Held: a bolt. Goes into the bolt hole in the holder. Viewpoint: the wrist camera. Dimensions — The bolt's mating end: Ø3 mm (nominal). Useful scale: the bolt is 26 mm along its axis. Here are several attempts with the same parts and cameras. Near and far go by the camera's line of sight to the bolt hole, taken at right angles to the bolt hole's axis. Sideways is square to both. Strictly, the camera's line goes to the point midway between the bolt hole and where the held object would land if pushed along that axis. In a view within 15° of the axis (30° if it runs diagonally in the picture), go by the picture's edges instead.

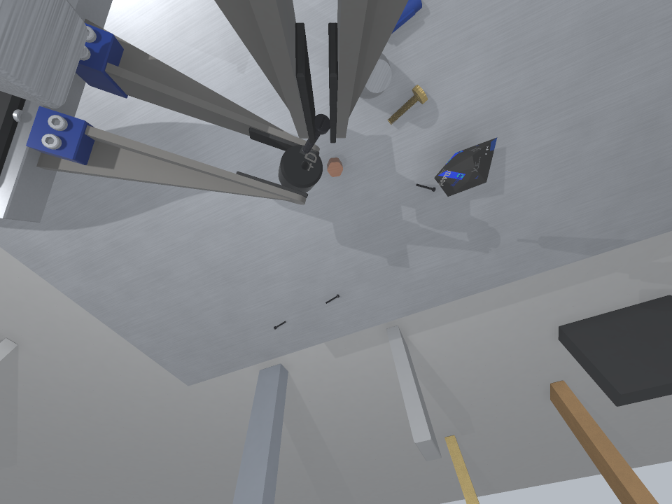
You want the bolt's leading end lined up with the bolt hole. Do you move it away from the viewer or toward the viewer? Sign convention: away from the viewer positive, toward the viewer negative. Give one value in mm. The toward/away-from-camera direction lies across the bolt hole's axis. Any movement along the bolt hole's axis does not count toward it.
1.7
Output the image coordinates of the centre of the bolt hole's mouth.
(305, 165)
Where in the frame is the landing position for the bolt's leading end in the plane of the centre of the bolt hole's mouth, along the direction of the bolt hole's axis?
(298, 165)
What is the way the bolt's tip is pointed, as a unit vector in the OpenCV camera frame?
[-0.29, -0.02, 0.96]

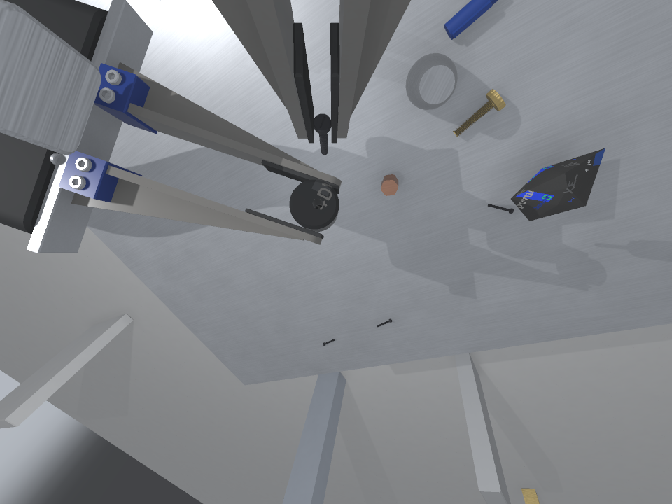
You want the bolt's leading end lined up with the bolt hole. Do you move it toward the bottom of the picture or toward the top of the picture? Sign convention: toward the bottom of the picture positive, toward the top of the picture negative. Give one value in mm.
21.0
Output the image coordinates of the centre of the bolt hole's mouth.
(317, 203)
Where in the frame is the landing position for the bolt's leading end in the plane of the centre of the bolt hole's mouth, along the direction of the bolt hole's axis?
(324, 152)
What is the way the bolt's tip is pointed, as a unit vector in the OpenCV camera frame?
[-0.01, -0.01, 1.00]

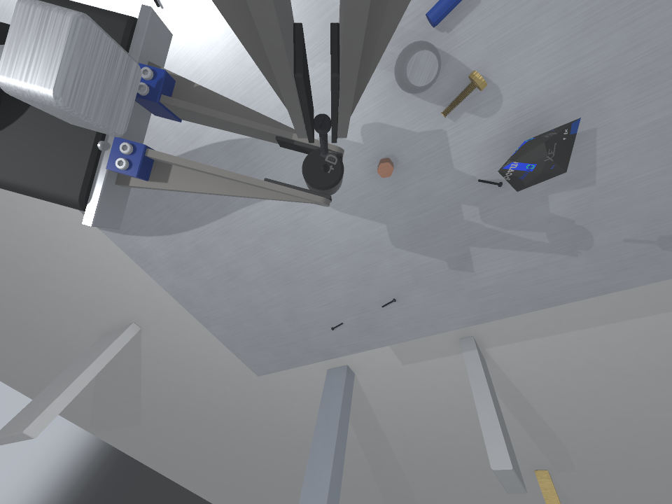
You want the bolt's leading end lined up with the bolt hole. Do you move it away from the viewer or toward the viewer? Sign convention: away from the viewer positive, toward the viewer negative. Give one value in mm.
0.0
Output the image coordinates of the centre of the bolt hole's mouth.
(325, 168)
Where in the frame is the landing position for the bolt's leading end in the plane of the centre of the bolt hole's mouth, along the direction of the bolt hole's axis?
(325, 168)
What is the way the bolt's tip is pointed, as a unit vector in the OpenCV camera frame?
[-0.01, -0.01, 1.00]

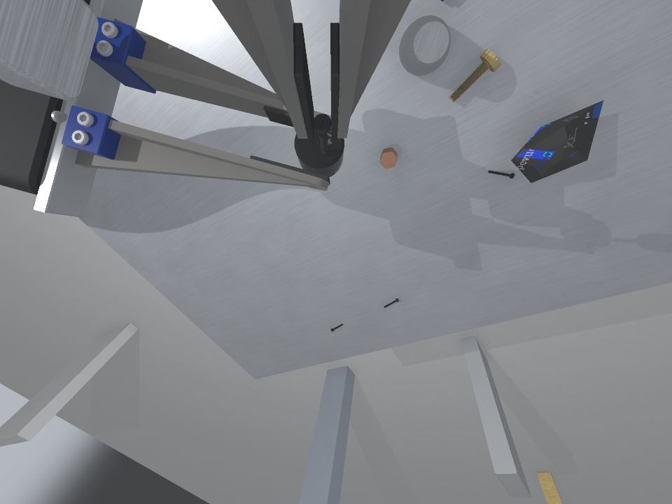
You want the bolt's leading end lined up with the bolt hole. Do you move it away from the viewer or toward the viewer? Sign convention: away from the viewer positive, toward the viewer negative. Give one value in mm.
4.2
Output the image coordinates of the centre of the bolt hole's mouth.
(322, 141)
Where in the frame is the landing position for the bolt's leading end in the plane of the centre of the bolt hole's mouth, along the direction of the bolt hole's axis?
(324, 152)
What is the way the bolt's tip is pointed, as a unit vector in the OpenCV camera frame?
[-0.01, -0.01, 1.00]

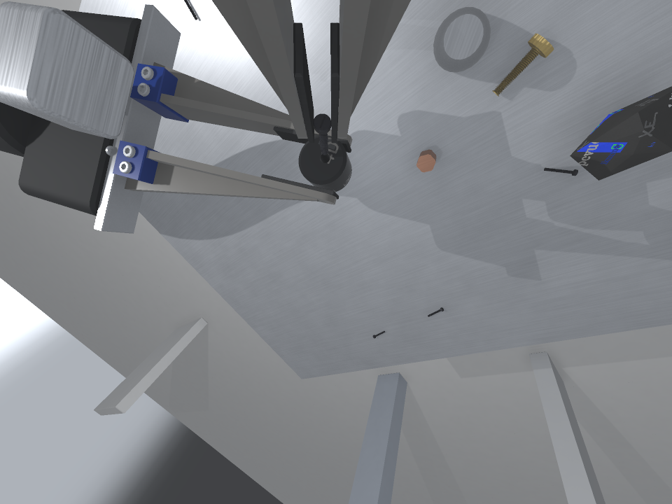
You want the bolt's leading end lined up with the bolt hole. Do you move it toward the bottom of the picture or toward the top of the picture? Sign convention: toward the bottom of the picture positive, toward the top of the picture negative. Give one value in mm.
2.1
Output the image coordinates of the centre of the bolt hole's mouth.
(325, 158)
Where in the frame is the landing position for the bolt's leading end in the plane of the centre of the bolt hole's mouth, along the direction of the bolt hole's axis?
(325, 153)
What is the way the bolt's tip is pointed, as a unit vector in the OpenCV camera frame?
[-0.01, -0.01, 1.00]

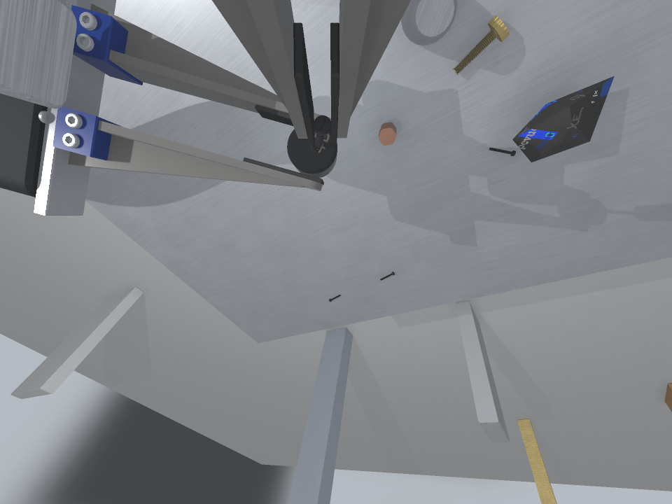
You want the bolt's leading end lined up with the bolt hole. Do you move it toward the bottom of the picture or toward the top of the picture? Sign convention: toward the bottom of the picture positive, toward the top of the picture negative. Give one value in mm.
1.0
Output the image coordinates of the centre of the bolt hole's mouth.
(315, 146)
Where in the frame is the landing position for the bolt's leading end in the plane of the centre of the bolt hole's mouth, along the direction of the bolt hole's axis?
(318, 143)
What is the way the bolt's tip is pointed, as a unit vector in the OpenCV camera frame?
[-0.11, -0.15, 0.98]

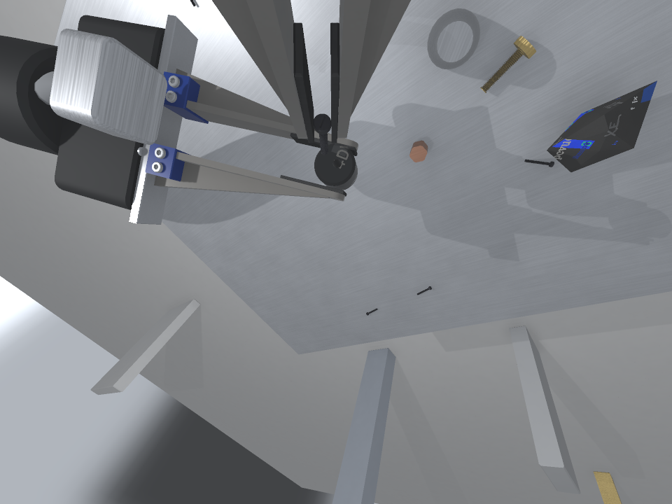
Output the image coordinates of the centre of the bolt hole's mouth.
(337, 163)
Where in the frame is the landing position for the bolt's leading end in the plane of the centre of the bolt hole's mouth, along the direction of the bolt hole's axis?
(333, 165)
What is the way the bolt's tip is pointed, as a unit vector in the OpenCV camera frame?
[-0.01, -0.01, 1.00]

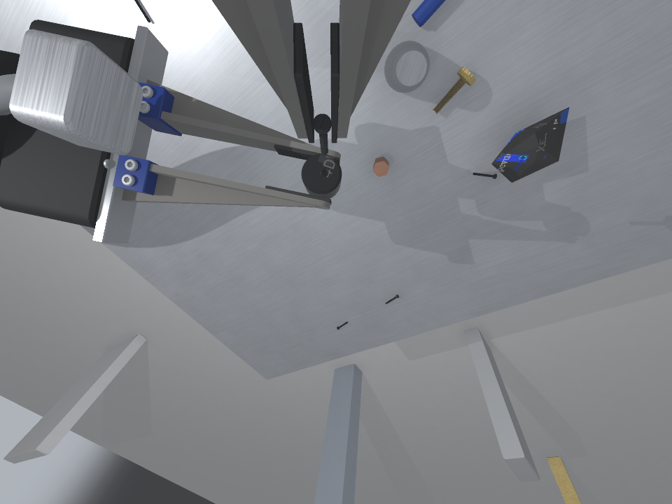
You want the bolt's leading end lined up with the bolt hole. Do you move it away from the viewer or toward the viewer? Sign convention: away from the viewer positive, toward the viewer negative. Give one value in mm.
-0.8
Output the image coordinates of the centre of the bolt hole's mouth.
(324, 172)
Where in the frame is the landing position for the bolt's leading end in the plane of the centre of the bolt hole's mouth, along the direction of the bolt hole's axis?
(326, 171)
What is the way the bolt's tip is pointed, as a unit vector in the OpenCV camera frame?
[-0.01, -0.01, 1.00]
